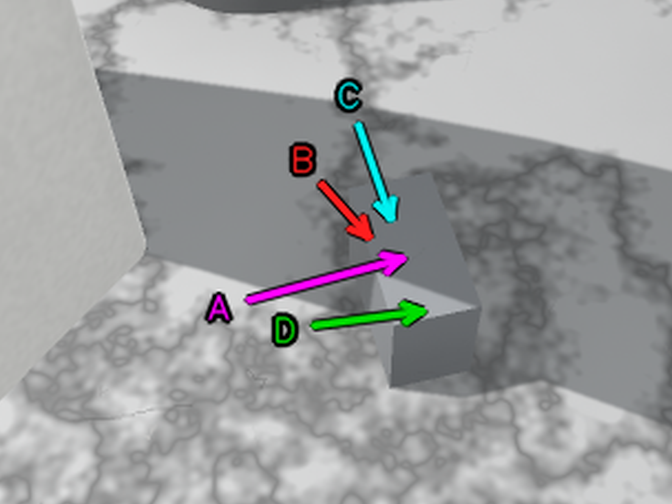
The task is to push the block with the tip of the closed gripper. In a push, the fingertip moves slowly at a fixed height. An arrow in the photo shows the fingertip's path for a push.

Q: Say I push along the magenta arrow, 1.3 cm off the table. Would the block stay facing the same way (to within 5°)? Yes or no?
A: No
